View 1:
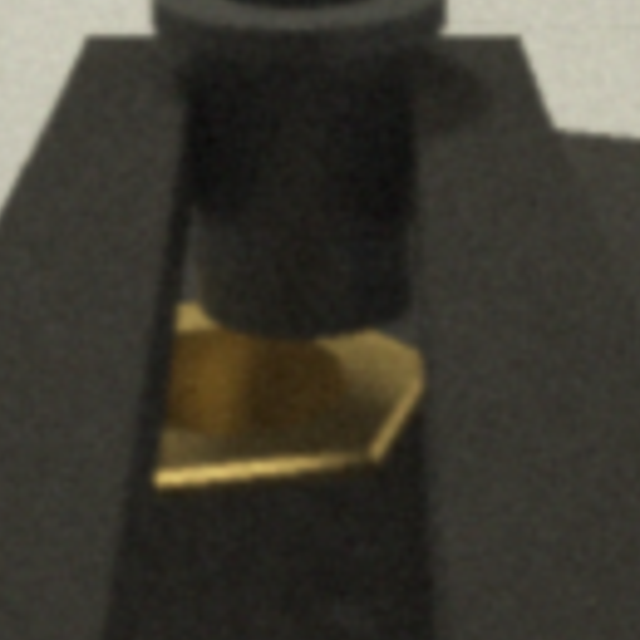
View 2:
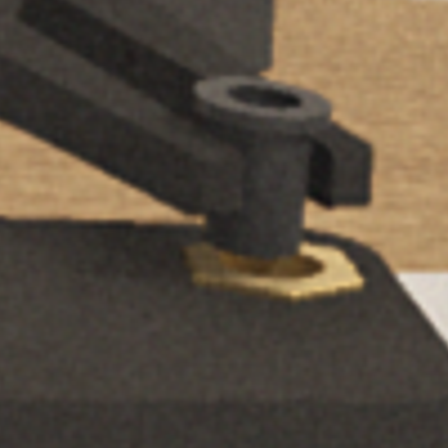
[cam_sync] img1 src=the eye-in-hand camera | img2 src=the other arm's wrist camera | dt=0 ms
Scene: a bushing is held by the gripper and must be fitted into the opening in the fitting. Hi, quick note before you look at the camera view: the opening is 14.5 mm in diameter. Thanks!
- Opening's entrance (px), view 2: x=271, y=262
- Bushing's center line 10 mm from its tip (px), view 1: x=302, y=140
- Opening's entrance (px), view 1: x=227, y=378
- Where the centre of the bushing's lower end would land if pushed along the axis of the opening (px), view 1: x=305, y=359

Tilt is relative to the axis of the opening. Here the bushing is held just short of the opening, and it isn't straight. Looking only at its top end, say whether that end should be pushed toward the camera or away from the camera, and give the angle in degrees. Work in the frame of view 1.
Toward the camera, 3°

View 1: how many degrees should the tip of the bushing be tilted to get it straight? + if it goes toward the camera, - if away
-3°
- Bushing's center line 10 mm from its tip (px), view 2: x=258, y=168
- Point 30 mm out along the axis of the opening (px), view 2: x=284, y=38

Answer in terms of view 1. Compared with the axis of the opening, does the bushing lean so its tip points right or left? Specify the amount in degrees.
1° right
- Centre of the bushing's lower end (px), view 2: x=251, y=241
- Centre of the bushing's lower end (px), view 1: x=304, y=298

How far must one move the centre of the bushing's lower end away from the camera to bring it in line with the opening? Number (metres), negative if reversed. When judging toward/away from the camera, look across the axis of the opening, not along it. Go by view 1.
-0.0024

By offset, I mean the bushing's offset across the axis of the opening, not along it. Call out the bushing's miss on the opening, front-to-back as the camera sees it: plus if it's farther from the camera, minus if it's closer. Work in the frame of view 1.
+2.4 mm
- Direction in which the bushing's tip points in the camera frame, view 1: [0.01, 0.97, 0.23]

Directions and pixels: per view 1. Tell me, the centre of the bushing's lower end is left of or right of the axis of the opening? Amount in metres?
0.0047 m right
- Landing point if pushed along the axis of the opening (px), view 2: x=250, y=270
